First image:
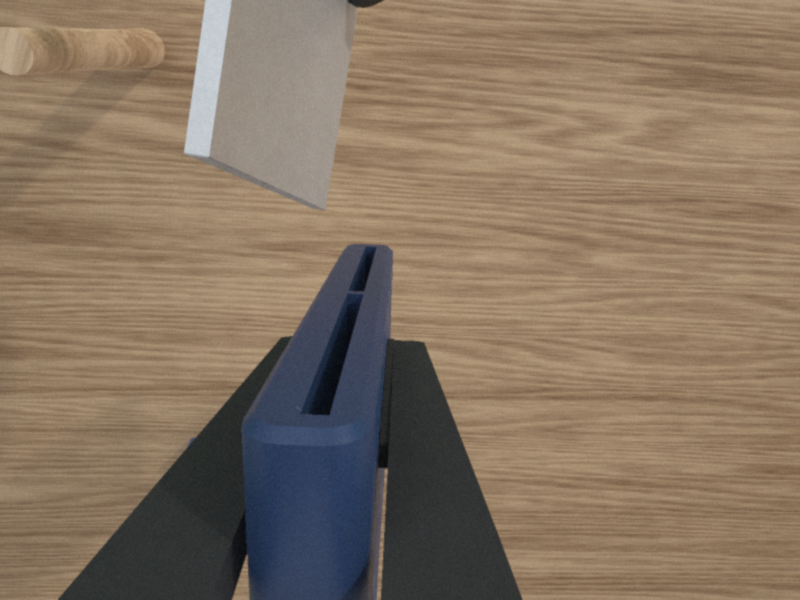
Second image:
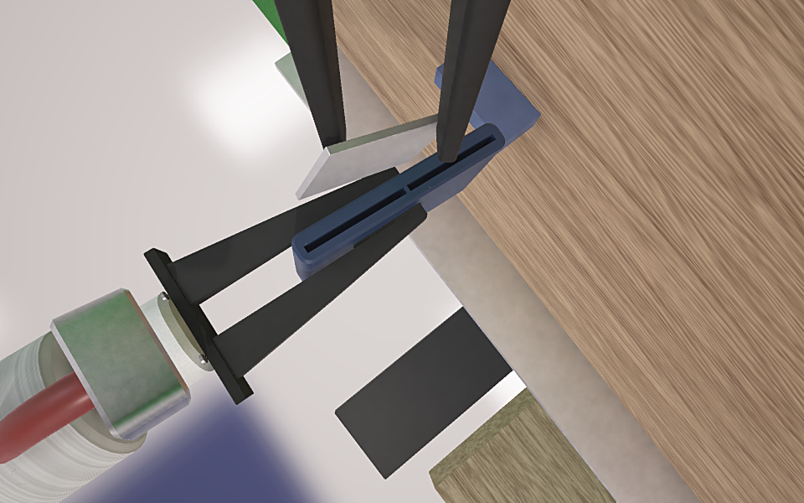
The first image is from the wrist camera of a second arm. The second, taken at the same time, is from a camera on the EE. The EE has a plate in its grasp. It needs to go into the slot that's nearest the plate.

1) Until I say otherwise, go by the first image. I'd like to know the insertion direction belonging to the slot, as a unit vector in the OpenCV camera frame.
[-0.04, 0.96, 0.27]
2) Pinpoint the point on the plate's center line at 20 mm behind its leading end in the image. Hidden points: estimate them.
[294, 70]
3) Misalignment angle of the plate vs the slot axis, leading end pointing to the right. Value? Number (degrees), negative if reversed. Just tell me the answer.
-9
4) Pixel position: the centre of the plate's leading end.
[276, 191]
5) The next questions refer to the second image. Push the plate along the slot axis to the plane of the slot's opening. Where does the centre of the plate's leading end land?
[351, 195]
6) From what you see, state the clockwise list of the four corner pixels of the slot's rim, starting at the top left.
[303, 246], [403, 187], [407, 193], [307, 253]
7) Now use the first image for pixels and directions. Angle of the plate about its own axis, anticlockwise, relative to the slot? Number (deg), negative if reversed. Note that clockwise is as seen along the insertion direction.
-7
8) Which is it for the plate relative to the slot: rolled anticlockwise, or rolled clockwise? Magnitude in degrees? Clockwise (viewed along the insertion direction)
7 degrees clockwise
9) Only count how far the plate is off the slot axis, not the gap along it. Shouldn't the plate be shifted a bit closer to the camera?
Yes
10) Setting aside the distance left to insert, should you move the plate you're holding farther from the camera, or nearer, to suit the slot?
Nearer
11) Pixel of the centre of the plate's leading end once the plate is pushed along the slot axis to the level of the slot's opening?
[279, 326]
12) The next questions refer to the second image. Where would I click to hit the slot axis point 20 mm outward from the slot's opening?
[361, 205]
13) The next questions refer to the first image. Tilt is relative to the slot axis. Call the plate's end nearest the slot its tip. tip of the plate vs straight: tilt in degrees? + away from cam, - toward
-10°
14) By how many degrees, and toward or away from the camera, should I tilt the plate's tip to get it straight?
10 degrees, away from the camera.
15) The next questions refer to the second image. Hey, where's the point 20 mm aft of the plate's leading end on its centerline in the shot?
[372, 158]
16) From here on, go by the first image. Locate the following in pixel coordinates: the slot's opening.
[341, 336]
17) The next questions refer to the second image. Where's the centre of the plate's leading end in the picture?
[355, 176]
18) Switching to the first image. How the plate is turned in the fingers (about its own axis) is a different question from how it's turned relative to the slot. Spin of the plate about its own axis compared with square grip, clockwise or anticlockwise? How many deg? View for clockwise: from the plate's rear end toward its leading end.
27 degrees anticlockwise
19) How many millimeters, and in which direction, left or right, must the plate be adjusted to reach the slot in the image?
10.7 mm, right
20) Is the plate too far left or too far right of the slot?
left
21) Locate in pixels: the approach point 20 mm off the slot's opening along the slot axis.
[341, 220]
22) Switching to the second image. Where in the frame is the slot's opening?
[357, 219]
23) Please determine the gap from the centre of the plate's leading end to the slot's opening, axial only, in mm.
24.0
